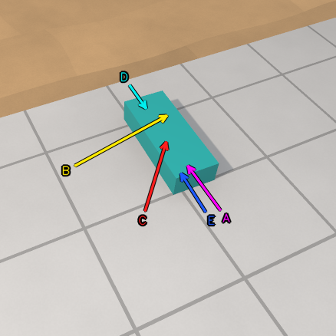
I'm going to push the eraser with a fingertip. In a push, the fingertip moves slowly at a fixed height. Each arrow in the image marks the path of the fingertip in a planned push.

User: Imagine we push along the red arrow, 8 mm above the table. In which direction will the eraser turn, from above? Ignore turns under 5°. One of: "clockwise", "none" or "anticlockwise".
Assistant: anticlockwise
